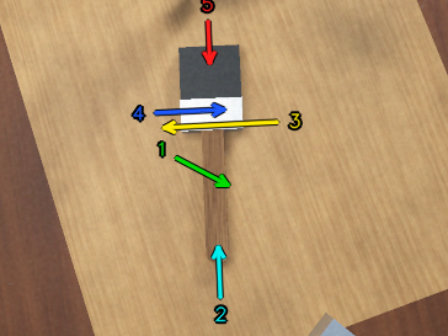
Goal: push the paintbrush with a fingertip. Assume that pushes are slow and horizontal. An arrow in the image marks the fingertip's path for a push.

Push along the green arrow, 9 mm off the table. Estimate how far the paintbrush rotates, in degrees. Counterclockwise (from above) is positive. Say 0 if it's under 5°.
18

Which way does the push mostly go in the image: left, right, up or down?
right

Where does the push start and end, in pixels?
From [176, 158] to [227, 185]
